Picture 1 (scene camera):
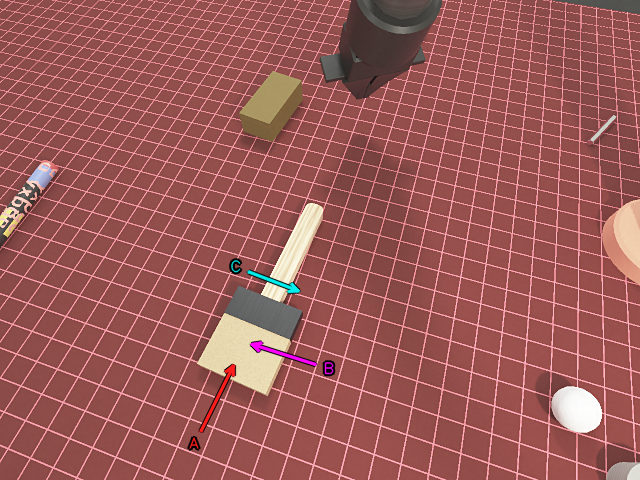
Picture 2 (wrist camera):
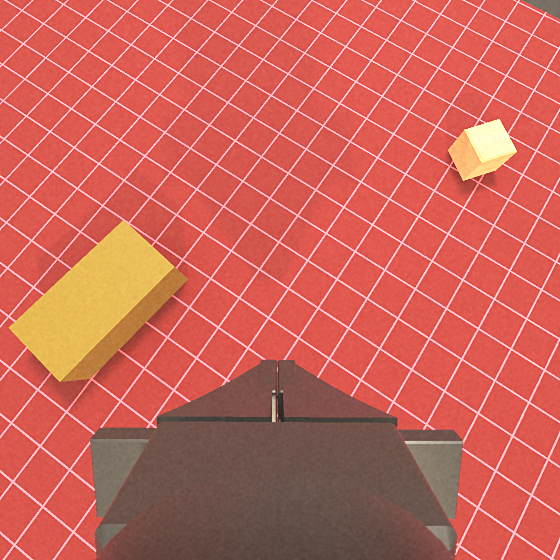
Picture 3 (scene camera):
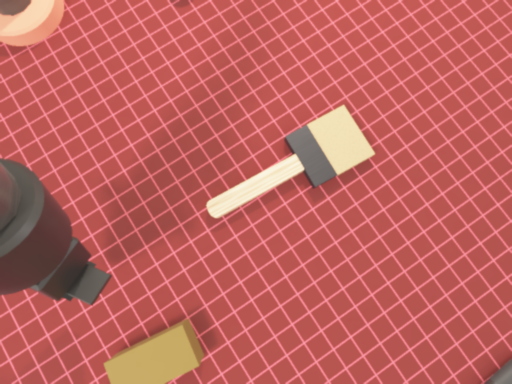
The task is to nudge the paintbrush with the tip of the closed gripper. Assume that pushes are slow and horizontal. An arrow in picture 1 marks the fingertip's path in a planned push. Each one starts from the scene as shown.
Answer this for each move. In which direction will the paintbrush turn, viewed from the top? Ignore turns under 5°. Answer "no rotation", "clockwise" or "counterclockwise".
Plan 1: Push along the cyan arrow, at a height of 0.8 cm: clockwise
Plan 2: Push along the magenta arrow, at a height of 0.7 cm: clockwise
